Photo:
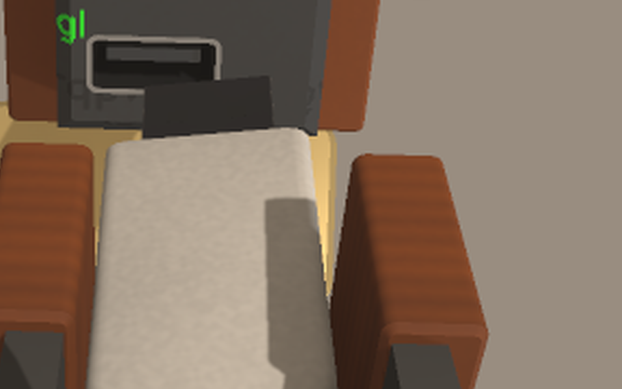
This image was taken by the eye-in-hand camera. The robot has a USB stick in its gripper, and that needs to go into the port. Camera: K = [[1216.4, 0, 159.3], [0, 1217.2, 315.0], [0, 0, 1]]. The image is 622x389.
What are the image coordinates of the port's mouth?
[153, 66]
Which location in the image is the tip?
[208, 99]
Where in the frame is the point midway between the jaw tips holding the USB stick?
[212, 290]
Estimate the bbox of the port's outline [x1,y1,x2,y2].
[91, 39, 216, 91]
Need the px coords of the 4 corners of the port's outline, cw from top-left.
[91, 39], [216, 43], [213, 91], [91, 87]
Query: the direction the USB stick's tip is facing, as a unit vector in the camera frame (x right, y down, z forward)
[0.02, -0.69, 0.72]
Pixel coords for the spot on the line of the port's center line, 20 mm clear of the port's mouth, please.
[149, 151]
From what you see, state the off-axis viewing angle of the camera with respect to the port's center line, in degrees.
22
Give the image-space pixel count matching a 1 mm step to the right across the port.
9.8
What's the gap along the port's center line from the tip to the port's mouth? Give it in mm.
9 mm
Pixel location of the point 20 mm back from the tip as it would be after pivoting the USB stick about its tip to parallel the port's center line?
[213, 197]
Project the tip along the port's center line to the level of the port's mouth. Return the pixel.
[207, 62]
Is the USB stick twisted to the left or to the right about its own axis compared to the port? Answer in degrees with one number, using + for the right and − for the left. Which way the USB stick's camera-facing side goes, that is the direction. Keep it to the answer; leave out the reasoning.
-8
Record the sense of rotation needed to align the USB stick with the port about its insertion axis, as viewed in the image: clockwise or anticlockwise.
clockwise
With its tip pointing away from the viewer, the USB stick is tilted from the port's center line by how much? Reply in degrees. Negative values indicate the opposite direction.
-10
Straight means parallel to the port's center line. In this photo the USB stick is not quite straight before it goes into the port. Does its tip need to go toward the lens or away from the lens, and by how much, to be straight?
Away from the lens, 10°
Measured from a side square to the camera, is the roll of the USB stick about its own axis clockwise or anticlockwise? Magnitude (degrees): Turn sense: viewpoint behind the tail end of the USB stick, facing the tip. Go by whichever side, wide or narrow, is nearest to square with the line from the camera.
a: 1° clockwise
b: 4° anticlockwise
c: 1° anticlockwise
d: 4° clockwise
b
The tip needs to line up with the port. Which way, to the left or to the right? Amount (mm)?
5 mm left
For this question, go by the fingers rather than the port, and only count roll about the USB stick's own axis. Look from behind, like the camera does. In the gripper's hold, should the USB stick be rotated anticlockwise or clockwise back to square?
It should be rotated clockwise by 8 degrees.
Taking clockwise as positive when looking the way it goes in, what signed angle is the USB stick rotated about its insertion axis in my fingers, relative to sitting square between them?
-8°
